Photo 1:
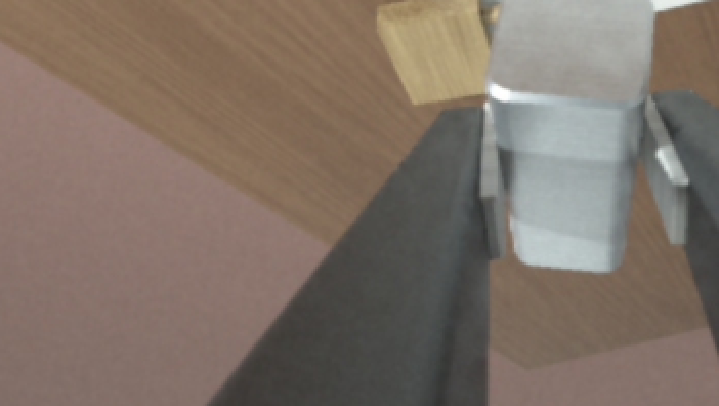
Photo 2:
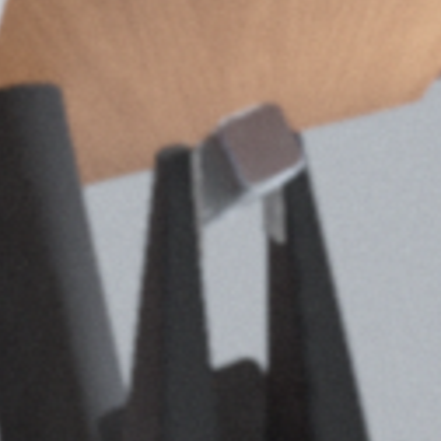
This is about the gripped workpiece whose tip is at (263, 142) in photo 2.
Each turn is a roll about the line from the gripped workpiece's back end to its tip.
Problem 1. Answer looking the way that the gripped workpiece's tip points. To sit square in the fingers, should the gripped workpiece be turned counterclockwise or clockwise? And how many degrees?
Counterclockwise, 11.7°
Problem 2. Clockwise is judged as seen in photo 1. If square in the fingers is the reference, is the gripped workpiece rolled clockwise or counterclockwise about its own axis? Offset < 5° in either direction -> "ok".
Clockwise
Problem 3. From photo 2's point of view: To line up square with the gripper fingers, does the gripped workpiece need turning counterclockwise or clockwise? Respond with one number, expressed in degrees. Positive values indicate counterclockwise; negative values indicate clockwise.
-11.7
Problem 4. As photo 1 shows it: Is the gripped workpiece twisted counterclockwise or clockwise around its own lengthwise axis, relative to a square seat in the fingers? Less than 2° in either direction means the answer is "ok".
Clockwise
